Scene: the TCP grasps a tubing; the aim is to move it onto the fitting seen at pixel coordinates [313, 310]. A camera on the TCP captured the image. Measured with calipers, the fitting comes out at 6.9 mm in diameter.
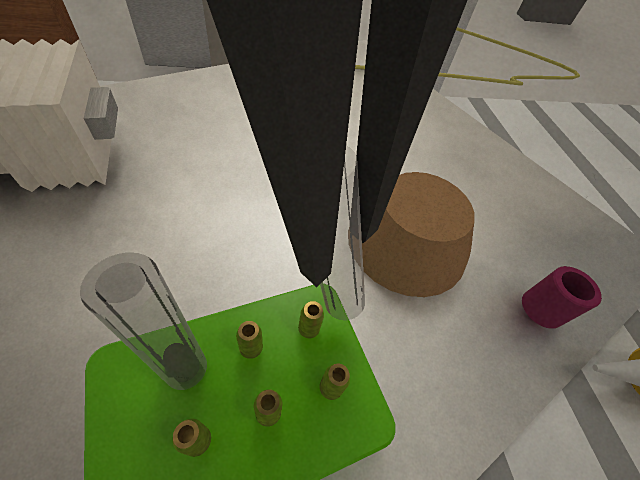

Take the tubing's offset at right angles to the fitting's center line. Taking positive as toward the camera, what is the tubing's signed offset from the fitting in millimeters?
-4.7 mm
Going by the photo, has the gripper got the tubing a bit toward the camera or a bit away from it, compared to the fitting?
A bit away from the camera, 4.7 mm.
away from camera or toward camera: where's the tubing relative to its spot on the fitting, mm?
away from camera, 4.7 mm
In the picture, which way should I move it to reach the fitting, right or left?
left
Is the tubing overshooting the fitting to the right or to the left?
right
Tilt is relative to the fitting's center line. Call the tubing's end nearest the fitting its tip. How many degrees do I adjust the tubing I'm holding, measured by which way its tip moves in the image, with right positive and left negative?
-14.4°
